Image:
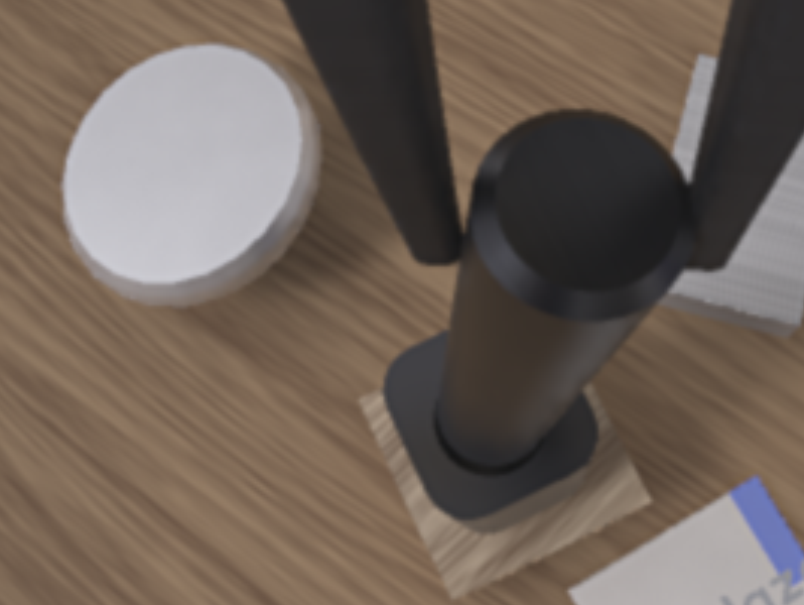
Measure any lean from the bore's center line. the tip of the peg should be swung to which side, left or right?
right

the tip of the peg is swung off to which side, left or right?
left
